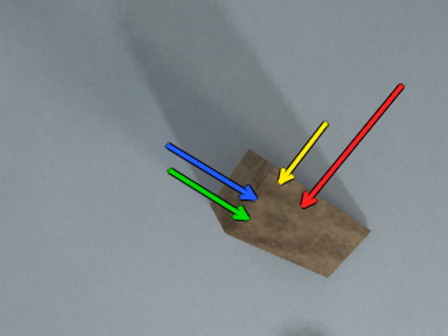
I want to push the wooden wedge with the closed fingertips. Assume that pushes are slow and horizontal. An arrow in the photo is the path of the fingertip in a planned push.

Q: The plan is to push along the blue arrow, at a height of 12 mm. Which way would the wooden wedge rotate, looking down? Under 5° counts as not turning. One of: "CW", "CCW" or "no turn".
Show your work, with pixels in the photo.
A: The push goes from (168, 145) to (254, 197).
In the photo, it goes mostly right.
The center of mass is at (282, 214).
The push's line passes through the center of mass.
Pushing right, through the center of mass, slides it with almost no turn.
Answer: no turn
